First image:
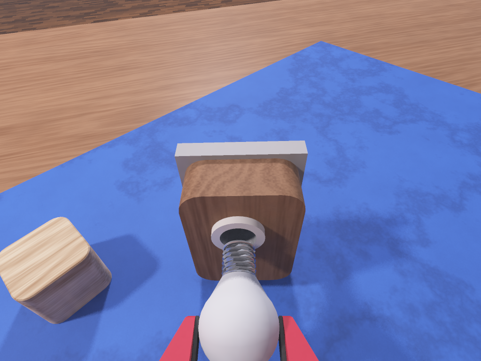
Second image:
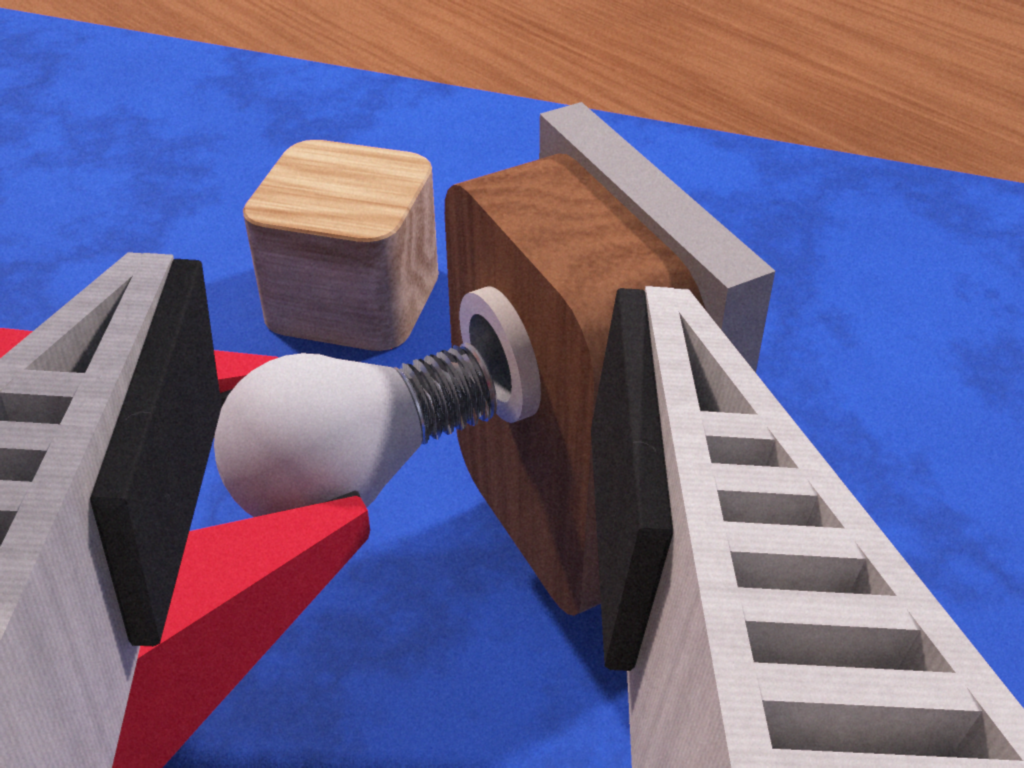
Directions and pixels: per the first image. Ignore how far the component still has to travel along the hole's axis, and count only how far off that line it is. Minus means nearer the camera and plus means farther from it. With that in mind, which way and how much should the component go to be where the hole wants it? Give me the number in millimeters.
-3.8 mm
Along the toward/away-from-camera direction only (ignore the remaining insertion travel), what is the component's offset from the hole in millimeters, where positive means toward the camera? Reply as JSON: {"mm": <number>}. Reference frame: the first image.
{"mm": -3.8}
